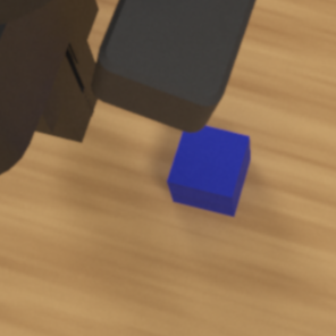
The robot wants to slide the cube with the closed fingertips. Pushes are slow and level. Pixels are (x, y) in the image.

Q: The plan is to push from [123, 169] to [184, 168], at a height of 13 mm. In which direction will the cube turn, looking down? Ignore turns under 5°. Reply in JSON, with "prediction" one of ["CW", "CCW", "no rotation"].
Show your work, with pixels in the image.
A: In the image, it goes mostly right.
The center of mass is at [210, 169].
The push's line passes through the center of mass.
Pushing right, through the center of mass, slides it with almost no turn.
Answer: {"prediction": "no rotation"}
